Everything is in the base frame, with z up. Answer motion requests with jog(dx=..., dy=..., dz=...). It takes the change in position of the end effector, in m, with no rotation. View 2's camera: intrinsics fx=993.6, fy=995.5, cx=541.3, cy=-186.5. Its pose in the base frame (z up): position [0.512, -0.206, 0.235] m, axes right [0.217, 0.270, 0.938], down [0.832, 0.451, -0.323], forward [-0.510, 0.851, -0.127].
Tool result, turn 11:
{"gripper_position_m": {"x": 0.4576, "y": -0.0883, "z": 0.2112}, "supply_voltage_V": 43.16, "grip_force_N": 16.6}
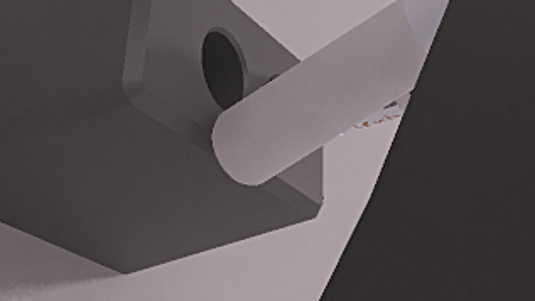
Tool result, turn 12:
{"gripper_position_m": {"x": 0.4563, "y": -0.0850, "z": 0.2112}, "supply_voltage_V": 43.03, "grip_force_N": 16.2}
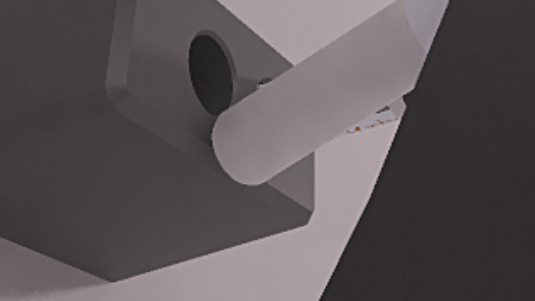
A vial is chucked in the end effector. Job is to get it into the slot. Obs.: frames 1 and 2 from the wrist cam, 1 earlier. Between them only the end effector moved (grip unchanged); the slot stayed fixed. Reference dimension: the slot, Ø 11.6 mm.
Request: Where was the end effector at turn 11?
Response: {"x": 0.4576, "y": -0.0883, "z": 0.2112}
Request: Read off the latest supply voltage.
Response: 43.03 V
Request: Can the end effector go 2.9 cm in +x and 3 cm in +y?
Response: jog(dx=0.0290, dy=0.0300, dz=0.0000)
